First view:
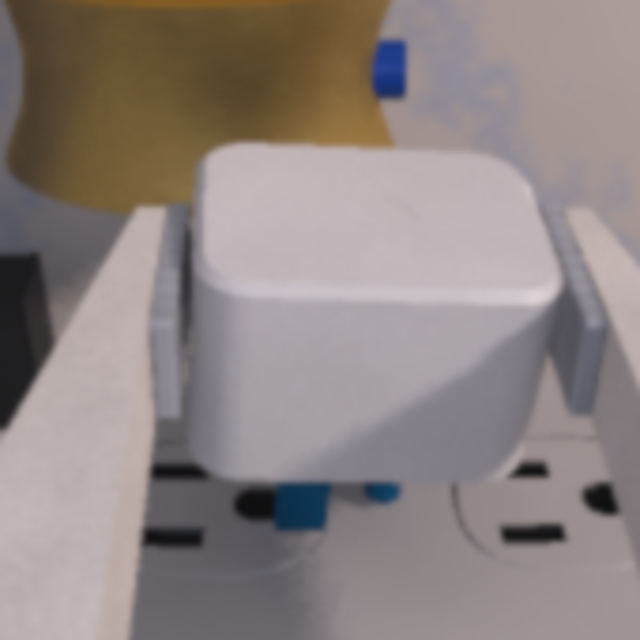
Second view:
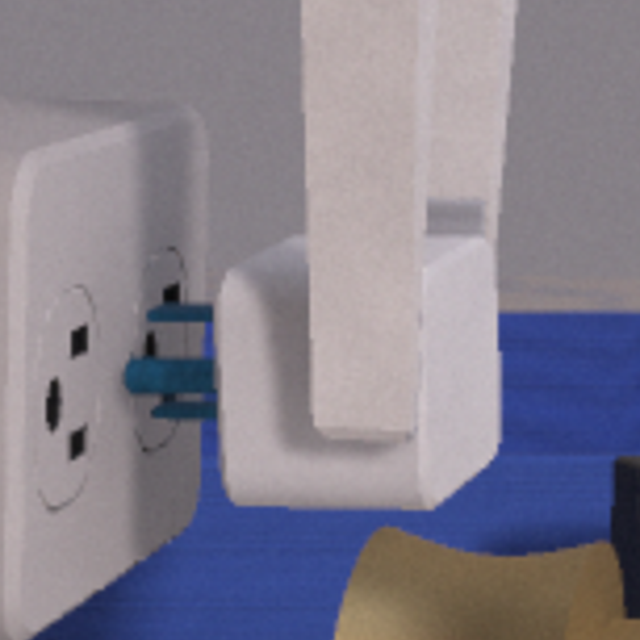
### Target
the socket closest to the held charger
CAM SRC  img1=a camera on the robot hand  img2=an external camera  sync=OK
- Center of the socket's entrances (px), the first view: (213,503)
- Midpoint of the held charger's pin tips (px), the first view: (336,493)
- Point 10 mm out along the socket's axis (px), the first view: (211,443)
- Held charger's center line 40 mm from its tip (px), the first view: (372,229)
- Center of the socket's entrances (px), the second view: (160,350)
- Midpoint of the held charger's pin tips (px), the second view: (143,367)
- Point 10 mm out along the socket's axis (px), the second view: (234,354)
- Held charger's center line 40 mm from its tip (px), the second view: (445,369)
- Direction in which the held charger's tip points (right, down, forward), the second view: [-0.93, -0.02, 0.36]
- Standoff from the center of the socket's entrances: 1.7 mm
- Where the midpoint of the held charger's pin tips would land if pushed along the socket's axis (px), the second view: (130,367)
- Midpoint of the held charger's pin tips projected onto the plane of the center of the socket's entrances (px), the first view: (335,503)
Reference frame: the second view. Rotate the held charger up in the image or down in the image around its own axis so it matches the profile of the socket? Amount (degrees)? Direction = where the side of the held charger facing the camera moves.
Up, 3 degrees
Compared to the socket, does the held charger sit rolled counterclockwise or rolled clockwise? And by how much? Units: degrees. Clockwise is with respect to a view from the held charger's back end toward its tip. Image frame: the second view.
Counterclockwise, 3 degrees
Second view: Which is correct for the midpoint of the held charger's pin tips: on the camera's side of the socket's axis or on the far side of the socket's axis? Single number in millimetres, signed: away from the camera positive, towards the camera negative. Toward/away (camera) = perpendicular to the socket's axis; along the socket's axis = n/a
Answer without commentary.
-15.6
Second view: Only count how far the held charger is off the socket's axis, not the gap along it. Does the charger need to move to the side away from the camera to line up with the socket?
Yes
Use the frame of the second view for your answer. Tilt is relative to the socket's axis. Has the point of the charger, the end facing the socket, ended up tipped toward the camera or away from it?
Away from it
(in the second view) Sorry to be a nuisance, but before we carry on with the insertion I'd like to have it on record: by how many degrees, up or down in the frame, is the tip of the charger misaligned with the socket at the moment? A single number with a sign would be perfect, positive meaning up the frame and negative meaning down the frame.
-3°
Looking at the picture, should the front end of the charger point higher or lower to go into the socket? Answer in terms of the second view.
higher
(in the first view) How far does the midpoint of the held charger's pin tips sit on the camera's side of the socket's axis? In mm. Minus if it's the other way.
-0.1
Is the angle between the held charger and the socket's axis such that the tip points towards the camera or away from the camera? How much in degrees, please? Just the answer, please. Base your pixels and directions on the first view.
Away, 3 degrees
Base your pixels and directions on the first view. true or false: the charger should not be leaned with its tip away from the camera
true
